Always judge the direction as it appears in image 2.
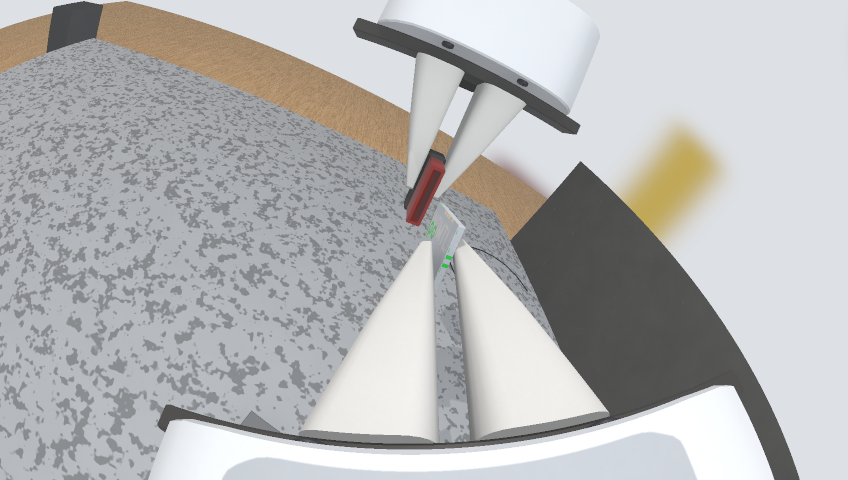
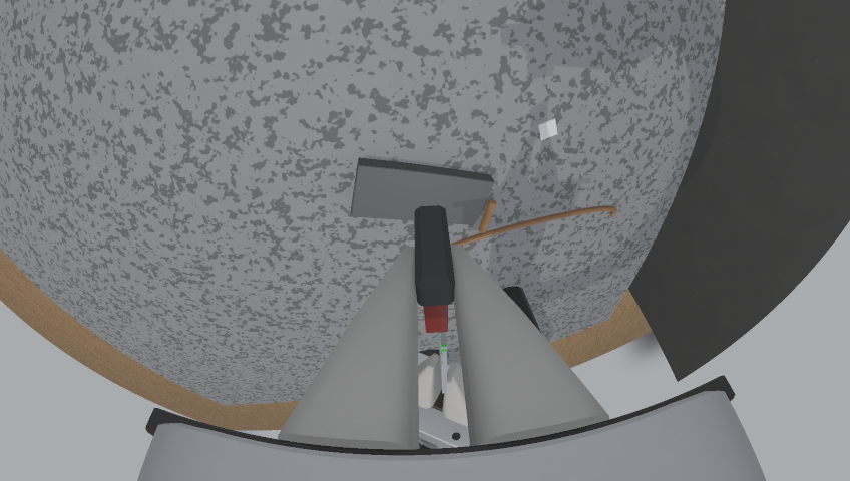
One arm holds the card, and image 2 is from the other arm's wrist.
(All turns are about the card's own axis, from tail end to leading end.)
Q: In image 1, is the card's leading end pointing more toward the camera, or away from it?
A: away
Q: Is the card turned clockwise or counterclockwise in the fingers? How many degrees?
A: counterclockwise, 27°
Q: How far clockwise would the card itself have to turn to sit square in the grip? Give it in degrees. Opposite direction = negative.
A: 27
